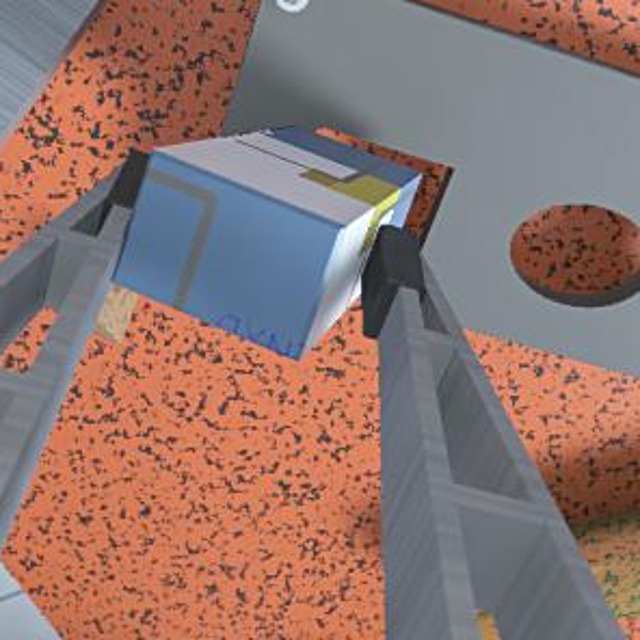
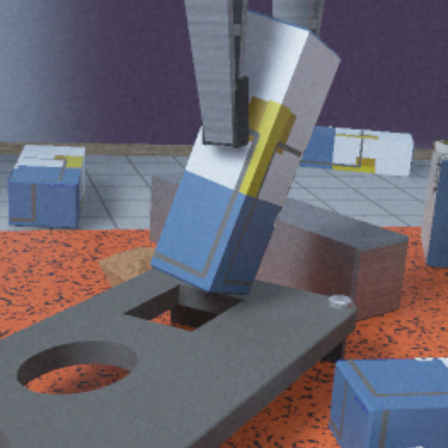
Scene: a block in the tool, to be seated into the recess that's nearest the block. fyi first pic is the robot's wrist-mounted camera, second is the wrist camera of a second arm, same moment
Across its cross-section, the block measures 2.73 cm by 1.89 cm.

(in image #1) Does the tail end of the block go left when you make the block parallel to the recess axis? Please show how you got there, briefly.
Leading end at [343, 192]
50 mm back along its center line: [272, 230]
If it were straight, that would be at [350, 318]
The difference has a component of 69.4 px left
At about 6.63 px/mm, that's 69.4 / 6.63 = 10.5 mm
Its tail end leans asin(10.5 / 50) = 12° that way, so its leading end points right
Answer: No

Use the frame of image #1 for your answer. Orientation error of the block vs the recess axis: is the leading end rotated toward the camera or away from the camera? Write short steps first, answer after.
Leading end at [343, 192]
50 mm back along its center line: [272, 230]
If it were straight, that would be at [350, 318]
The difference has a component of 85.0 px toward the camera
At about 5.91 px/mm, that's 85.0 / 5.91 = 14.4 mm
Its tail end leans asin(14.4 / 50) = 17° that way, so its leading end points away from the camera
Answer: Away

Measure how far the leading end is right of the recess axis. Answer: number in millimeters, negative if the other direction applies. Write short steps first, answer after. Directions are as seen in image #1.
Leading end at [343, 192], recess at [370, 193]
Gap along the axis ≈ 5.7 mm
Pushed straight in, it lands at [343, 181]
Its miss has a component of 26.1 px left
Scale that way ≈ 4.8 px/mm
Offset = 26.1 / 4.8 = 5.4 mm
Answer: -5.4

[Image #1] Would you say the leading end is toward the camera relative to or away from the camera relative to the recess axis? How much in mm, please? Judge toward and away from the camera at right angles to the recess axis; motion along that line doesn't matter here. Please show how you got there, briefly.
Image #1: leading end at [343, 192], recess at [370, 193]
Image #2: leading end at [200, 281], recess at [185, 306]
Let g be the gap along the axis, d the offset away from image #1's camera, and s the offset to the right in image #1
s ≈ -5.4 mm
In image #1 it looks -0.9 mm out along the axis: 0.39 g + 0.92 d + 0.03 s = -0.9
In image #2 it looks 7.1 mm out along the axis: 0.94 g + 0.04 d - 0.35 s = 7.1
Solving: g = 5.7 mm, d = -3.2 mm
Answer: 3.2 mm toward
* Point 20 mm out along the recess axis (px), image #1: [375, 234]
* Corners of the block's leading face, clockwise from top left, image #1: [299, 129], [418, 174], [388, 255], [271, 208]
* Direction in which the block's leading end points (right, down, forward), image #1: [0.21, -0.11, 0.97]
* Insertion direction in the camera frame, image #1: [-0.02, -0.38, 0.93]
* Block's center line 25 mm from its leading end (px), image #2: [232, 196]
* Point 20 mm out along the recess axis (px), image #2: [188, 236]
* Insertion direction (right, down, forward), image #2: [-0.08, 0.93, 0.37]
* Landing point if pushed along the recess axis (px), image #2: [199, 300]

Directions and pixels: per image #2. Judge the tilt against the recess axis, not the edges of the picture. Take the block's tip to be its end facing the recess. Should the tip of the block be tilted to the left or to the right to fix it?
The tip should be tilted to the right.

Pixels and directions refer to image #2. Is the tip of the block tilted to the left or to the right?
The tip is tilted to the left.
